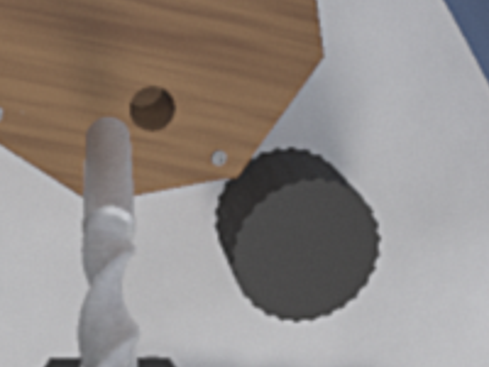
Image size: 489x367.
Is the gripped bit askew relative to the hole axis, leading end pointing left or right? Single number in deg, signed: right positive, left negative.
5

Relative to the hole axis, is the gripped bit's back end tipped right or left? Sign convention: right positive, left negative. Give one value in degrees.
-5

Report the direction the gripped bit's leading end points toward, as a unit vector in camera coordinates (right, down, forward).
[0.09, -0.38, 0.92]

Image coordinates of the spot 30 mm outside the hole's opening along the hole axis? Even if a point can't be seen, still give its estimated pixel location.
(166, 142)

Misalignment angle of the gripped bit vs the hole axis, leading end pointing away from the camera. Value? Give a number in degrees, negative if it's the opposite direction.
-6

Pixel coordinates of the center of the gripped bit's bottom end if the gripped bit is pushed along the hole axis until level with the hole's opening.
(106, 128)

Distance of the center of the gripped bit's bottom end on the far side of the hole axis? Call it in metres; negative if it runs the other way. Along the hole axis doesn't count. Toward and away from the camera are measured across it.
0.0010

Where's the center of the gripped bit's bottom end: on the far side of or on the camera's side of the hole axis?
Far side

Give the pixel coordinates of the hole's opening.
(152, 108)

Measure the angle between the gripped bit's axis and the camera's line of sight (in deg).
24

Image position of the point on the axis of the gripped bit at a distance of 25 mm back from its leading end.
(108, 181)
